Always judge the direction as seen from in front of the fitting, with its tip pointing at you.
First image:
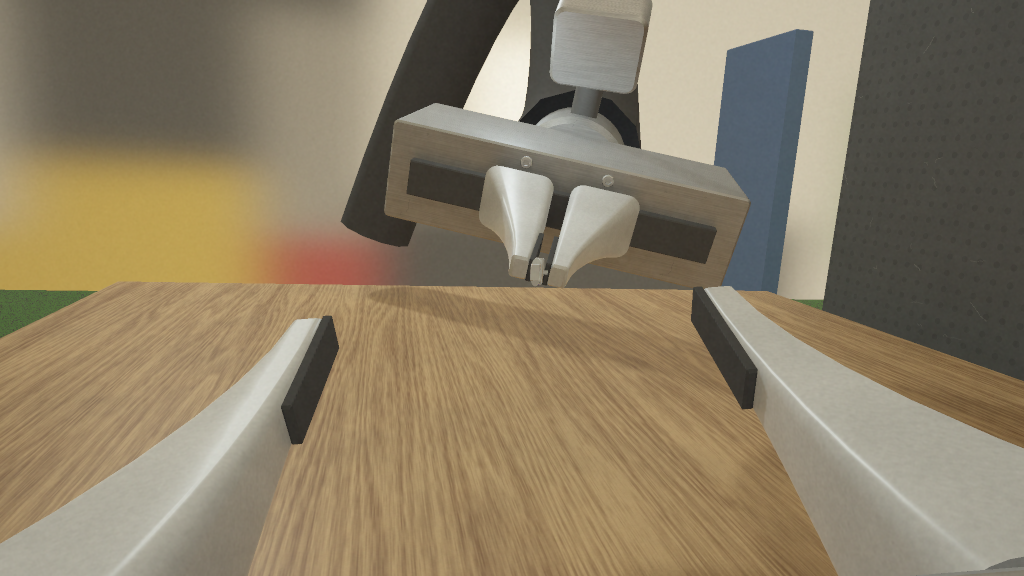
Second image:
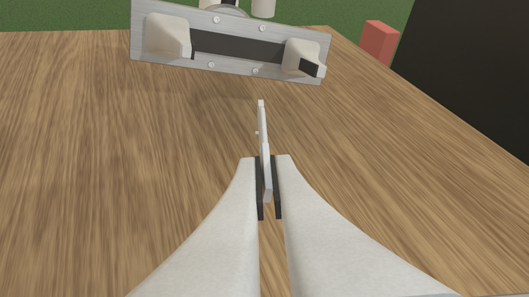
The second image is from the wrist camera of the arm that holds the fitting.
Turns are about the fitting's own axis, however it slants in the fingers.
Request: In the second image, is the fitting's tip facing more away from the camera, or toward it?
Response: away
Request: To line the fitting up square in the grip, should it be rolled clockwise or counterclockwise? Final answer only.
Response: clockwise
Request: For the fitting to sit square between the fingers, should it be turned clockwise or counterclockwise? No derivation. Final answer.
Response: clockwise
